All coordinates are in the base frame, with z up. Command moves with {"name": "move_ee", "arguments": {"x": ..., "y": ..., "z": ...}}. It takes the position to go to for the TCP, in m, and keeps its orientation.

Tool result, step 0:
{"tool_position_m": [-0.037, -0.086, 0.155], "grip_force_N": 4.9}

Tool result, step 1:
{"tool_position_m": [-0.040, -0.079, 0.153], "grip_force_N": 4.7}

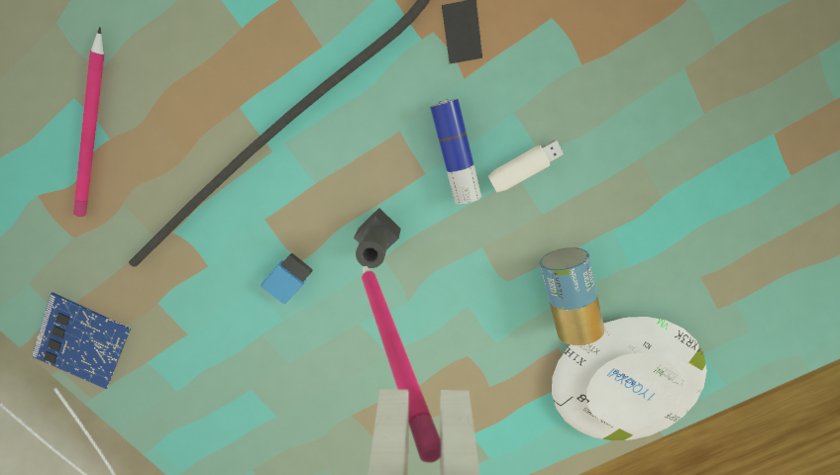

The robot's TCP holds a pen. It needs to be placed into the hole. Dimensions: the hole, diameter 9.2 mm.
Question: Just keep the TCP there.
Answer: {"name": "move_ee", "arguments": {"x": -0.040, "y": -0.079, "z": 0.153}}
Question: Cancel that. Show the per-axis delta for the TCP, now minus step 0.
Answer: [-0.003, 0.007, -0.002]
